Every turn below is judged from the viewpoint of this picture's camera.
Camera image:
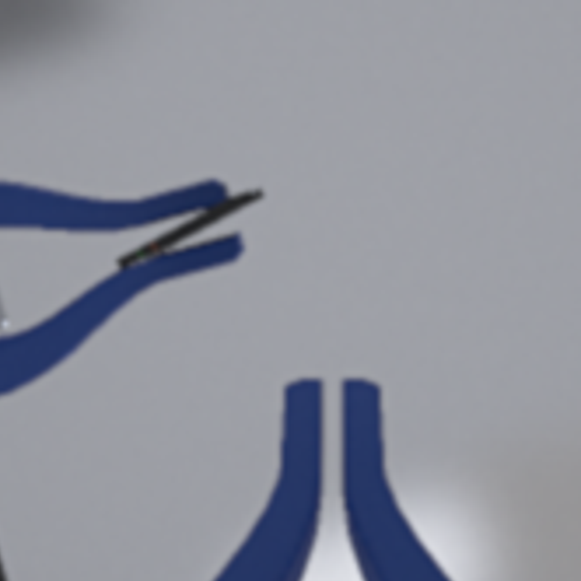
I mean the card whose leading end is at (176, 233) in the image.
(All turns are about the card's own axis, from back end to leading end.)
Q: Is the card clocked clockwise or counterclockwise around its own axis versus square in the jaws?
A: counterclockwise

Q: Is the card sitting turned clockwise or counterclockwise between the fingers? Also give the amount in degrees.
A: counterclockwise, 13°
